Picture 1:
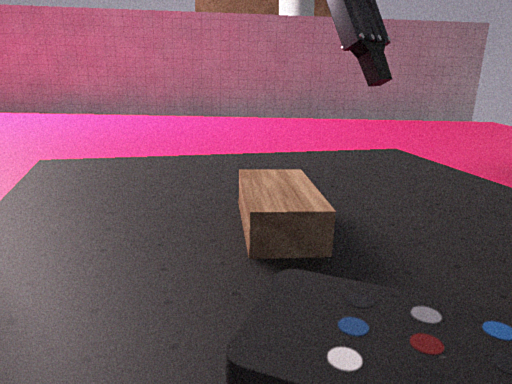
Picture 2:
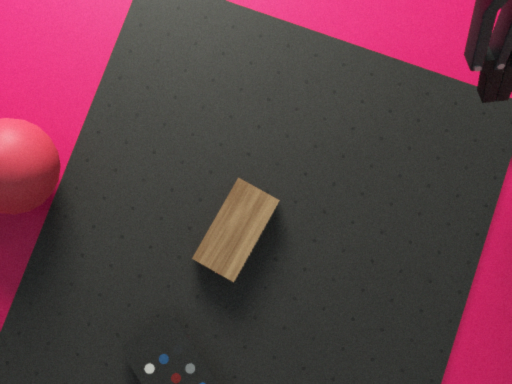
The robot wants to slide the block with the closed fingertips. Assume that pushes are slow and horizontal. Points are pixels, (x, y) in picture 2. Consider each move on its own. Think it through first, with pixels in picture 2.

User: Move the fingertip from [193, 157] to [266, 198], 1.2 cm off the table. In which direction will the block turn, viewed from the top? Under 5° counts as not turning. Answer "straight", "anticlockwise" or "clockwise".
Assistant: Center of mass: [236, 230]
Looking along the push, its line passes 3.2 cm left of the center of mass.
Pushing on the left turns it clockwise.
Answer: clockwise

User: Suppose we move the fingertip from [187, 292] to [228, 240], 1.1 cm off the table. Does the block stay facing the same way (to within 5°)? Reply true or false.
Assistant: Center of mass: [236, 230]
The line of the push goes through the center of mass.
That leaves almost no lever to turn it.
Answer: true

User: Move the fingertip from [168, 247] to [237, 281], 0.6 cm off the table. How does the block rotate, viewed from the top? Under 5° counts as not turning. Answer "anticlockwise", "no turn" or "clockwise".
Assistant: Center of mass: [236, 230]
Looking along the push, its line passes 3.3 cm right of the center of mass.
Pushing on the right turns it counterclockwise.
Answer: anticlockwise
